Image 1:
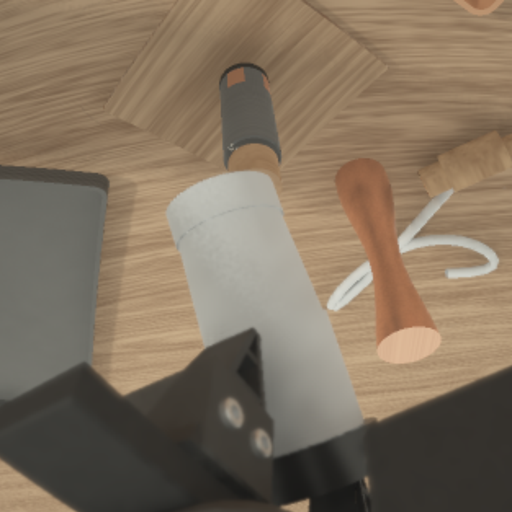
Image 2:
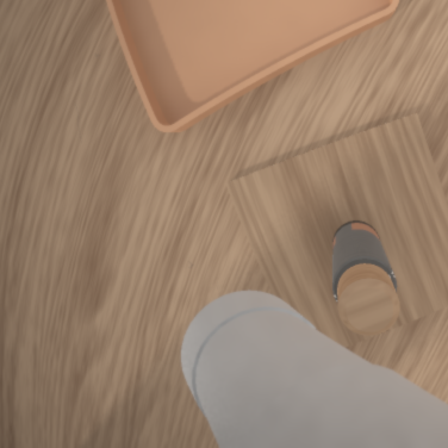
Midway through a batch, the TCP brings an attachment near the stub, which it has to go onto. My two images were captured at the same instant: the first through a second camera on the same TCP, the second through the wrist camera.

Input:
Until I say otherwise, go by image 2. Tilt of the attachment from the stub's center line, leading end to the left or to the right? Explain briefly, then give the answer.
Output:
Leading end at (246,354)
20 mm back along its center line: (289,407)
If it were straight, that would be at (227,413)
The difference has a component of 61.3 px to the right
At about 6.27 px/mm, that's 61.3 / 6.27 = 9.8 mm
Its rear end leans asin(9.8 / 20) = 29° that way, so its leading end points to the left
=> Left
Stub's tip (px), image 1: (256,192)
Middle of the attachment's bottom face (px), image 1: (219,198)
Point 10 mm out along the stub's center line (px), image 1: (259,214)
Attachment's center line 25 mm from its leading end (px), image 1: (251,291)
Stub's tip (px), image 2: (369,310)
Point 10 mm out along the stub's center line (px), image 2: (373,326)
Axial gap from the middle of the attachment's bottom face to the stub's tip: 29.7 mm
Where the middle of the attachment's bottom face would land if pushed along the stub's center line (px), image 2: (266,300)
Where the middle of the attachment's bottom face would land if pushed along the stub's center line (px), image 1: (216,130)
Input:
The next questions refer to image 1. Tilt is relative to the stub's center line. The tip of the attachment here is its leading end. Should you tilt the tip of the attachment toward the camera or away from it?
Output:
away
